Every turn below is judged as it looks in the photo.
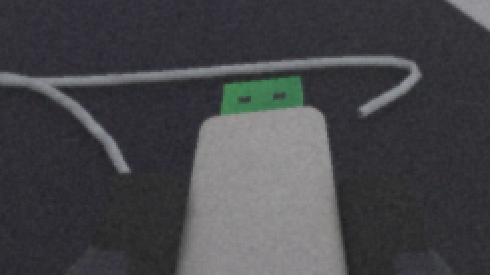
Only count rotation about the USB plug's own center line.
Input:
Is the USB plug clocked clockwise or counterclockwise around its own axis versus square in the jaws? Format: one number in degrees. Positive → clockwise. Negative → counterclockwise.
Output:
-7

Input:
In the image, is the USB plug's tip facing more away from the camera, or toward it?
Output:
Away

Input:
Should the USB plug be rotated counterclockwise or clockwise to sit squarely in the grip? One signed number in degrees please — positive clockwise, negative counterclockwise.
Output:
7
